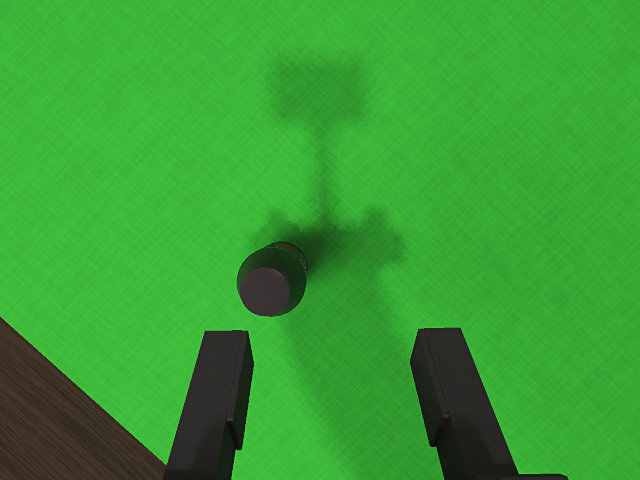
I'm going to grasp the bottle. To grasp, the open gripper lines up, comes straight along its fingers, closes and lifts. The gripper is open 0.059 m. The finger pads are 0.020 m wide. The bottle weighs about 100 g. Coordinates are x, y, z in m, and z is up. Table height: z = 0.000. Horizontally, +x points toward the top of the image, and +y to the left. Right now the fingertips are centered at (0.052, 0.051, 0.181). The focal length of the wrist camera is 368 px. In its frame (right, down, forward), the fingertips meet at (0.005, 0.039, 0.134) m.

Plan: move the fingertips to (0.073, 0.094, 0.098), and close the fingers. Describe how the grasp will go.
It's held firmly, and lifts cleanly.

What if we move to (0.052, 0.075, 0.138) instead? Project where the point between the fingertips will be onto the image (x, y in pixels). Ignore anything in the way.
(278, 315)

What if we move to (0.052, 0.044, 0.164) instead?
(347, 331)

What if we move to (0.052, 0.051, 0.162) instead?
(330, 330)

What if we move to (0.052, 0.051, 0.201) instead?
(336, 368)

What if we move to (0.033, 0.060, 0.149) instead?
(310, 363)

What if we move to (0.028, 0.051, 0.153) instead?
(329, 379)

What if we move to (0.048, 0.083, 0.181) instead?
(244, 357)
